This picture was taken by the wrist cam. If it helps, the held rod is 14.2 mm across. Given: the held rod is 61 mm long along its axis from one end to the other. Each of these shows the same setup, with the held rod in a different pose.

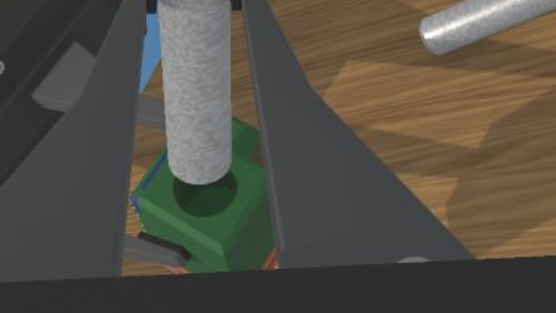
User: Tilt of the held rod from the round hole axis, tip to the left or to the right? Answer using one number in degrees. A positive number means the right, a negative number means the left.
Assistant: -10
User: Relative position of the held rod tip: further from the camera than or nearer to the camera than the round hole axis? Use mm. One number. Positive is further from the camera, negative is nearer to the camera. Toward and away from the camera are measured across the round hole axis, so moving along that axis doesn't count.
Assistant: 3.0
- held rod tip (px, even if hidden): (200, 165)
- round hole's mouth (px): (205, 185)
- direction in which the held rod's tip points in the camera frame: [0.00, 0.81, 0.58]

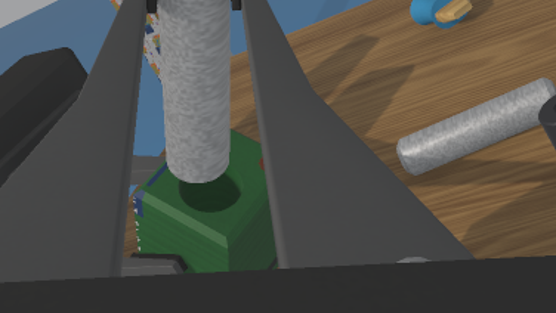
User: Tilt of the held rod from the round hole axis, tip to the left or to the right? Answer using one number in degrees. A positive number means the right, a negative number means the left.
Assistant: 0
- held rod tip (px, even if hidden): (198, 163)
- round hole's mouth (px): (210, 185)
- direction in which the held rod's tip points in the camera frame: [-0.01, 0.81, 0.59]

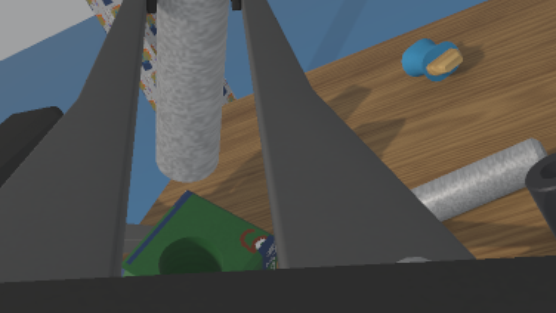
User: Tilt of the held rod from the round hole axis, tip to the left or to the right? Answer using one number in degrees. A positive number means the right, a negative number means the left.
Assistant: -3
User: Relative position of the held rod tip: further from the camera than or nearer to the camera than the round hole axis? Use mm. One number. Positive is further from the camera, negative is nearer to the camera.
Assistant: 10.4
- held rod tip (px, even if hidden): (187, 162)
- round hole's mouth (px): (190, 263)
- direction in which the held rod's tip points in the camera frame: [-0.06, 0.80, 0.59]

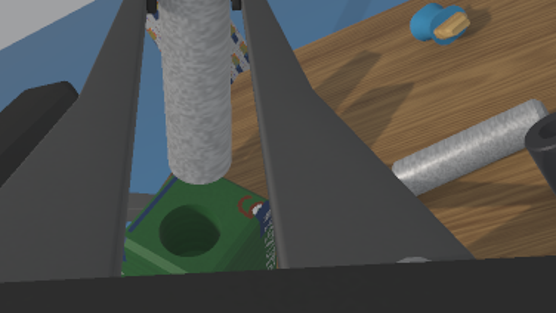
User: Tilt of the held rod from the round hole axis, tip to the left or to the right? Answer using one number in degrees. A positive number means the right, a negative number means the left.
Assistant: -2
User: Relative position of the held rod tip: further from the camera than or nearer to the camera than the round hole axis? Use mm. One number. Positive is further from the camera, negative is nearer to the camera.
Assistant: 0.5
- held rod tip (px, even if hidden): (200, 165)
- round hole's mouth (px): (190, 230)
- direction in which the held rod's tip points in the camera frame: [0.00, 0.81, 0.58]

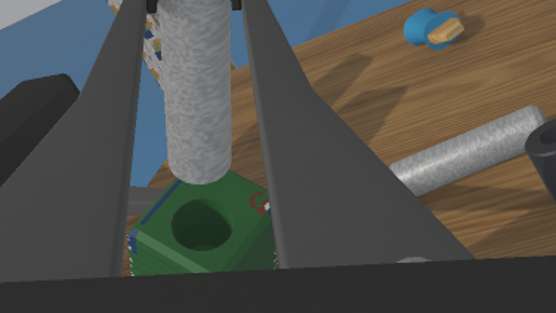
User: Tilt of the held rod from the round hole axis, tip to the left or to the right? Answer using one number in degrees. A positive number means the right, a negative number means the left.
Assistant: 0
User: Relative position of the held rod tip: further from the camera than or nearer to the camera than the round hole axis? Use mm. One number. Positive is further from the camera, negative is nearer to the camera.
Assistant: 0.0
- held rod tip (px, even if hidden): (200, 165)
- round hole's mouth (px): (202, 224)
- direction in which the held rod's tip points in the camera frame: [0.00, 0.81, 0.58]

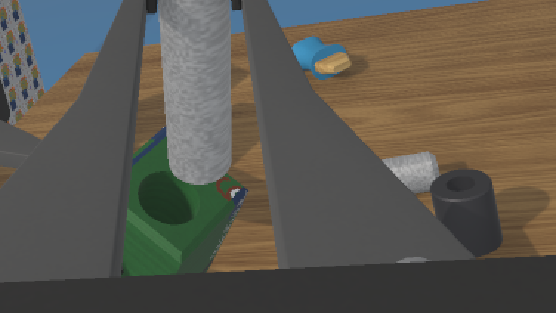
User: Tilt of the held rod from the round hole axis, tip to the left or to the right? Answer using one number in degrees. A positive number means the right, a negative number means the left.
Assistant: 18
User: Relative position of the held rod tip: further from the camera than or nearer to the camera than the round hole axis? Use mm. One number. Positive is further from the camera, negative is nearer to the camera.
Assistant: 1.1
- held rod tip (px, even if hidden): (200, 165)
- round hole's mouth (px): (169, 197)
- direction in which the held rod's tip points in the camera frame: [0.00, 0.81, 0.58]

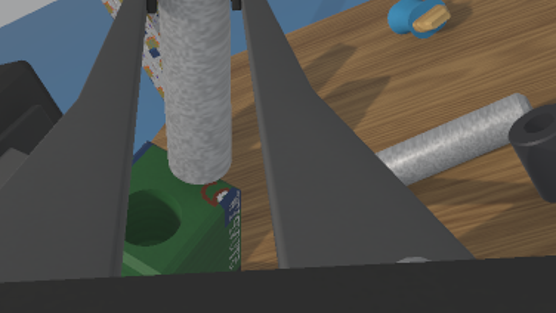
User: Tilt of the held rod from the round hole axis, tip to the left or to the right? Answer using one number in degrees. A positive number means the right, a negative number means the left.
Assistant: 0
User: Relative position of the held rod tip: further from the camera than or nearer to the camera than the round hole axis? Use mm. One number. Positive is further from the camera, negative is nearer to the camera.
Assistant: 11.3
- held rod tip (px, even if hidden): (200, 165)
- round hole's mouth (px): (147, 217)
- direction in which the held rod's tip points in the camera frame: [0.00, 0.81, 0.58]

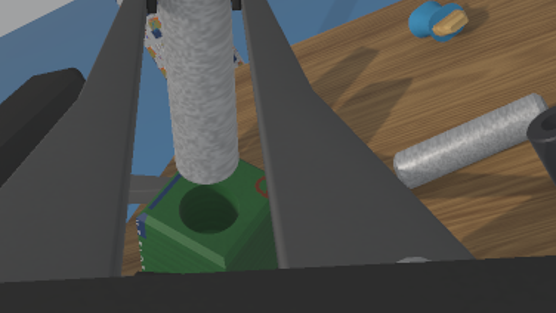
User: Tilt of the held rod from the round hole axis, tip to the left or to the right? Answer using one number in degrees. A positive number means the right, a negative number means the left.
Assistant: 1
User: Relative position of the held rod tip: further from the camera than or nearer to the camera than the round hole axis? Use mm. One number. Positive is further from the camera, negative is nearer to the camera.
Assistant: -6.2
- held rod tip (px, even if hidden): (207, 164)
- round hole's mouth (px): (209, 208)
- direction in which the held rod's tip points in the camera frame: [0.03, 0.81, 0.58]
